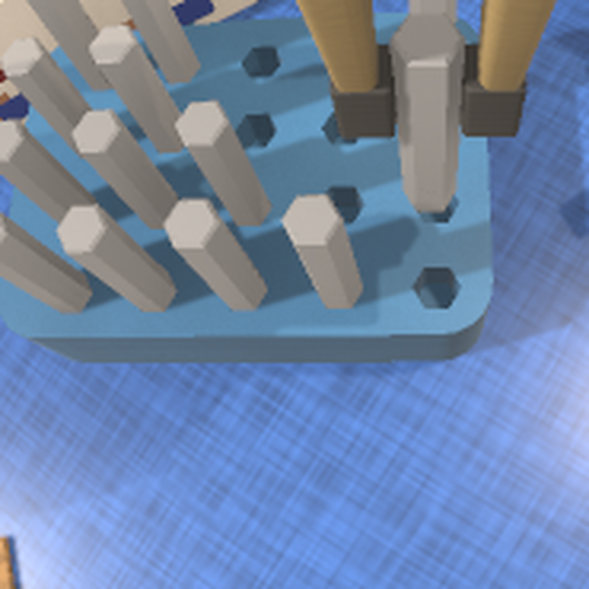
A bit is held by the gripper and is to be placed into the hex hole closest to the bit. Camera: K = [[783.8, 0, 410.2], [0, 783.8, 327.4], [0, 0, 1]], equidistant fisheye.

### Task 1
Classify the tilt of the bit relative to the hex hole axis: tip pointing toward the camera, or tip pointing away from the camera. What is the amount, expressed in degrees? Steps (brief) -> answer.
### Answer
If it were straight, the bit would be seen about 24° from end-on
It's seen about 24° from end-on
Its tail end leans 24 - 24 = 0°
Final answer: 0 degrees
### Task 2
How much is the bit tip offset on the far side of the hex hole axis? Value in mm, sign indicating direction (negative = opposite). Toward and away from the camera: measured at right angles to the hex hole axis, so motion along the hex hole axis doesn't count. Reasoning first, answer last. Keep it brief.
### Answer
Tip at [429, 192], hex hole at [435, 203]
Gap along the axis ≈ 17.4 mm
Pushed straight in, it lands at [430, 225]
Its miss has a component of 22.6 px toward the camera
Scale that way ≈ 4.42 px/mm
Offset = 22.6 / 4.42 = 5.1 mm
Final answer: -5.1
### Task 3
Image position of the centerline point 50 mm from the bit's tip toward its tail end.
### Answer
[427, 40]
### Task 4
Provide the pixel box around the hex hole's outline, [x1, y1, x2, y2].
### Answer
[413, 184, 458, 222]
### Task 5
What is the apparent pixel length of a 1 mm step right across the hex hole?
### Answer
4.8
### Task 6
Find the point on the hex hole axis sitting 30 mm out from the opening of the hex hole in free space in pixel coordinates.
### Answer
[436, 137]
